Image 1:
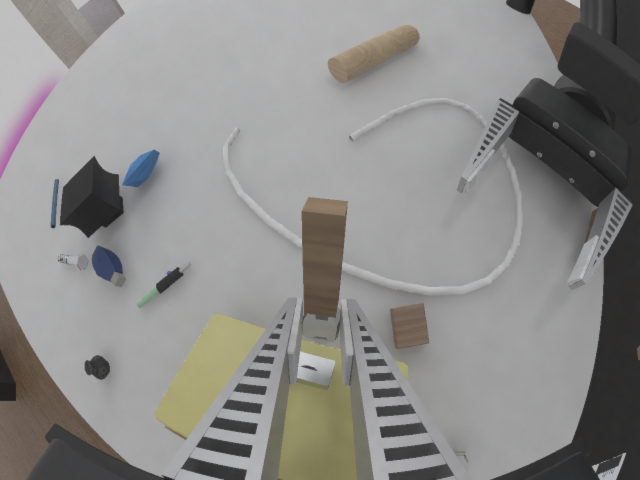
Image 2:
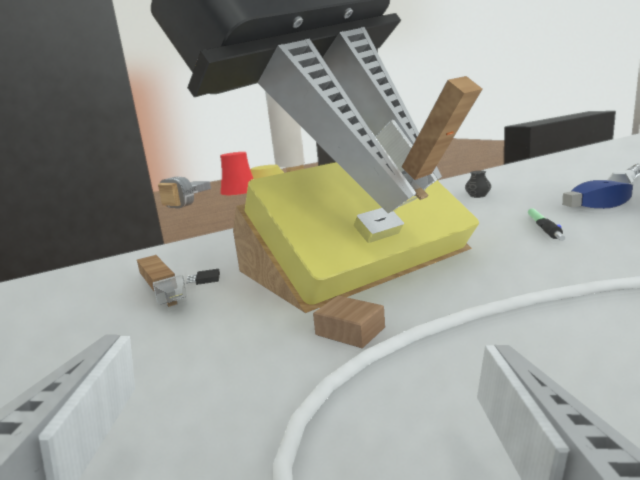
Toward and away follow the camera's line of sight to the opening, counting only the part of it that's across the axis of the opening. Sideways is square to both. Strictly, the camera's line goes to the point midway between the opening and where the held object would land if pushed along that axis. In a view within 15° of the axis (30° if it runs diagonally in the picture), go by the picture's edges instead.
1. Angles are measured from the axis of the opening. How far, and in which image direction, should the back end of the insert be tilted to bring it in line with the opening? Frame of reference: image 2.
4° to the left

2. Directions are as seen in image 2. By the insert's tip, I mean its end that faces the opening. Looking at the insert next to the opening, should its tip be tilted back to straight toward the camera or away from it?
Its tip should be tilted back toward the camera.

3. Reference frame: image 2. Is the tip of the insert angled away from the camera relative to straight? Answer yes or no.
yes

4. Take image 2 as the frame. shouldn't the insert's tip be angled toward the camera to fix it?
yes

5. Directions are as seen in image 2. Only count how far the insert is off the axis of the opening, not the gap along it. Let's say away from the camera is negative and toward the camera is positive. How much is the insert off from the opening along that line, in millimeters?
+7.0 mm

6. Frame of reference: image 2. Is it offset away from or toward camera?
Toward

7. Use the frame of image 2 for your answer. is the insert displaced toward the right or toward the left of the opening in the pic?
toward the right
